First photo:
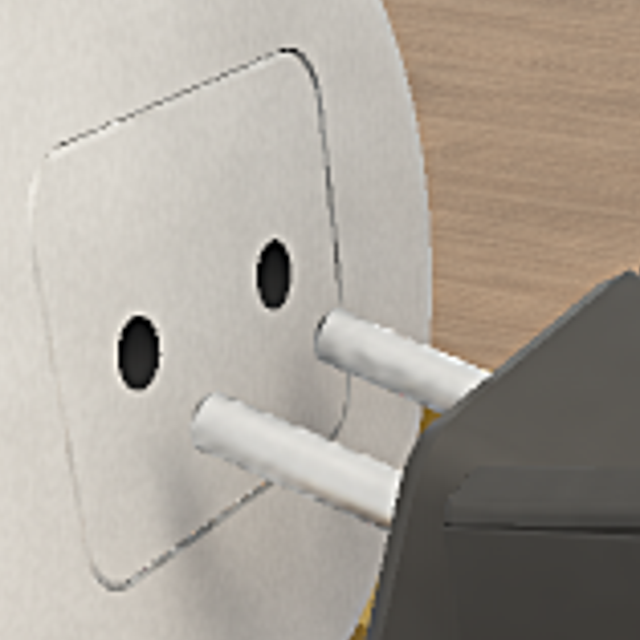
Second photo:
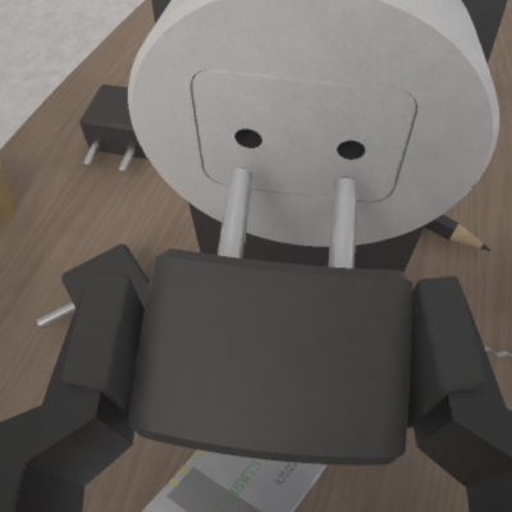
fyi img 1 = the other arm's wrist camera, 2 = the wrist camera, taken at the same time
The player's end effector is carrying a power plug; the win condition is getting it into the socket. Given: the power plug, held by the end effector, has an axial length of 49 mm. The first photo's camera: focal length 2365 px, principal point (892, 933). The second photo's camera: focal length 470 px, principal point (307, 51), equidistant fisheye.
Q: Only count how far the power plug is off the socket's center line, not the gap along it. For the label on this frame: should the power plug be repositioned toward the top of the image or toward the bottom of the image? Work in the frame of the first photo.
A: Top
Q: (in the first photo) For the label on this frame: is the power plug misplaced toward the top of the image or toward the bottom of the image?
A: Bottom
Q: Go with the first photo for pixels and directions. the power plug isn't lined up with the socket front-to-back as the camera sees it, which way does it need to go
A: forward, toward the camera
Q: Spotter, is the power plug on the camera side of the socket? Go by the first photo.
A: No
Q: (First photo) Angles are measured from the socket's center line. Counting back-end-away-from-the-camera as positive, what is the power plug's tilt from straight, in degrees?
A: 8 degrees
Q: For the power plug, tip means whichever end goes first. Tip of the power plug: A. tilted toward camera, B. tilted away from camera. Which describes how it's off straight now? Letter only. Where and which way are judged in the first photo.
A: A
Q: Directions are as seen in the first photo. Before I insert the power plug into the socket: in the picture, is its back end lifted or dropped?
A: Dropped
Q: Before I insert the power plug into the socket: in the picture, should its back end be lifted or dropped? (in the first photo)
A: Lifted
